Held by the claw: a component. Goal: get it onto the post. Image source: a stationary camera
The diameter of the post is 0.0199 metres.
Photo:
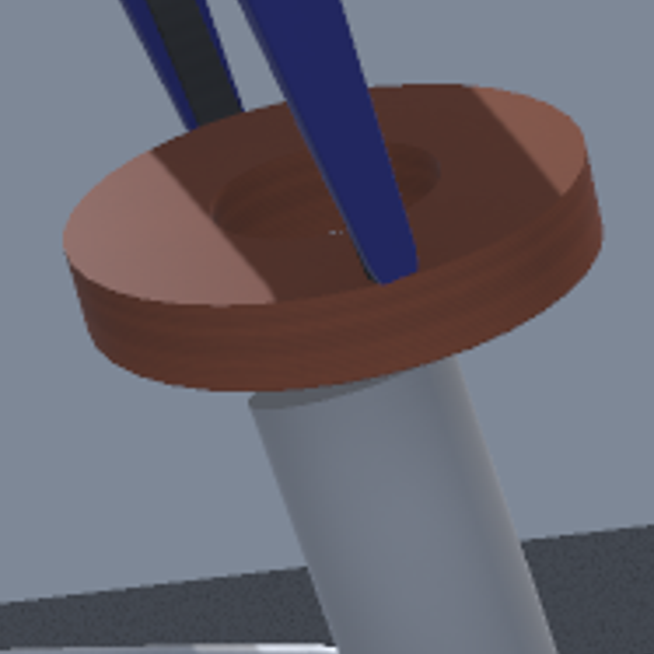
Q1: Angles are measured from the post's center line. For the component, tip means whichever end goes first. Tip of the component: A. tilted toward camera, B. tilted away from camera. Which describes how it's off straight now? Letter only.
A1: B
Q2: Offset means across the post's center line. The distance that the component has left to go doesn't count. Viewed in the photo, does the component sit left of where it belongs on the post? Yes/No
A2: No
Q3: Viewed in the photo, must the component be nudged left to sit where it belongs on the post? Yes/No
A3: Yes
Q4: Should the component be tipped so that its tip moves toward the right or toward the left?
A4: Its tip should move toward the right.
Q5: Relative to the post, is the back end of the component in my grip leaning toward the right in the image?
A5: Yes
